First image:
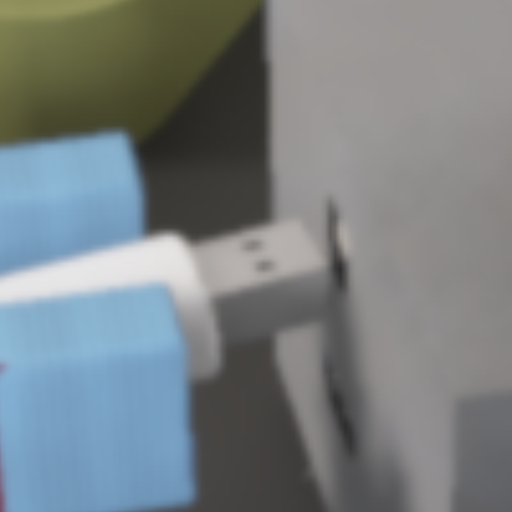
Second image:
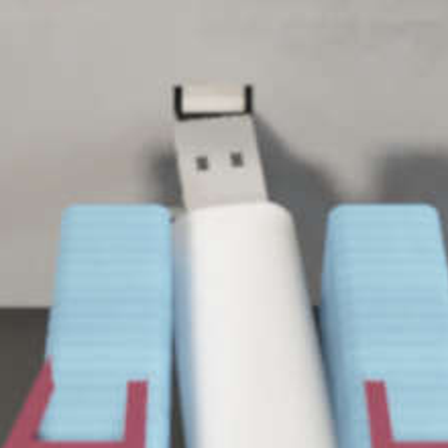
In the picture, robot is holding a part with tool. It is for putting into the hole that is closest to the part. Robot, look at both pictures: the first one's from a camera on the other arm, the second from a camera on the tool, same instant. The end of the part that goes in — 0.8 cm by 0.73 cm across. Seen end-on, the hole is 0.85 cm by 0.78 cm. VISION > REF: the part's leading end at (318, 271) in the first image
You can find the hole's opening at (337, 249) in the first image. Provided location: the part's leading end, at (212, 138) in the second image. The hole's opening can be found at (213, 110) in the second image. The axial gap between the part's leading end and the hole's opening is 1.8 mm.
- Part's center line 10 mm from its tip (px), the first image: (218, 298)
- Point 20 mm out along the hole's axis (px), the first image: (127, 277)
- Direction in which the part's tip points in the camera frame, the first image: [0.95, -0.24, 0.20]
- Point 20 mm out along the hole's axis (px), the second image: (214, 272)
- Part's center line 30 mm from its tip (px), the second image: (256, 414)
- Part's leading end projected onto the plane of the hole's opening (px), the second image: (212, 125)
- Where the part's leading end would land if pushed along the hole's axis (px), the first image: (337, 269)
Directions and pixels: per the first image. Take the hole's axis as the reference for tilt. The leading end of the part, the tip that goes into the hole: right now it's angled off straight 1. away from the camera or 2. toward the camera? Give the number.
1
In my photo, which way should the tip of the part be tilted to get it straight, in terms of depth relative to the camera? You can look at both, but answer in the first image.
Toward the camera
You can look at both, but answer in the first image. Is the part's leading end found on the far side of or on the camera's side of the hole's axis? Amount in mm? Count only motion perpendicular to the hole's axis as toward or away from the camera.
Far side, 1.5 mm
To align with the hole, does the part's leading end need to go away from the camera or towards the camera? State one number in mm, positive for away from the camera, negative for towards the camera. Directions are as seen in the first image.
-1.5
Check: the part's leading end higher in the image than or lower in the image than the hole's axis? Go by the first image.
Lower
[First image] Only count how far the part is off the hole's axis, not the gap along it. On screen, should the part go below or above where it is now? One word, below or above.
above
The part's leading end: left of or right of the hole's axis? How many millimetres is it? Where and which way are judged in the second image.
Left, 0.1 mm
